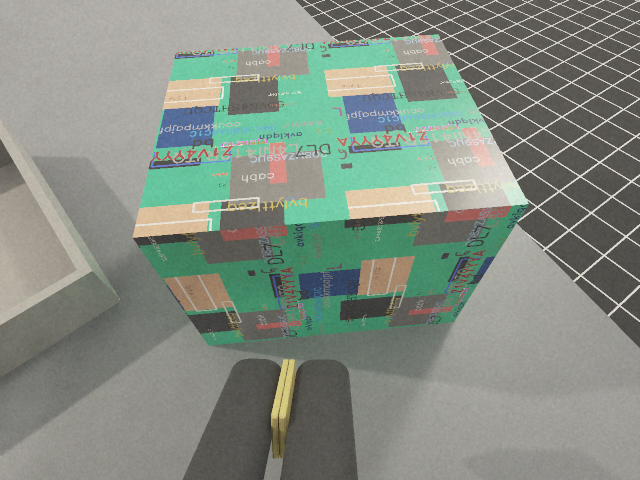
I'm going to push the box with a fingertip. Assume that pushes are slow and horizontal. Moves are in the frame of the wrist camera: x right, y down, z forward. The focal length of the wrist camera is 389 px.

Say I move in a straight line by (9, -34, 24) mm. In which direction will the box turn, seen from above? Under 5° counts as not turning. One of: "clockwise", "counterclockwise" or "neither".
neither

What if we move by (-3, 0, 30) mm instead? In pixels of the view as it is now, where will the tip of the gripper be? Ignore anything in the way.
(288, 344)

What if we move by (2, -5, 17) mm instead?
(300, 338)
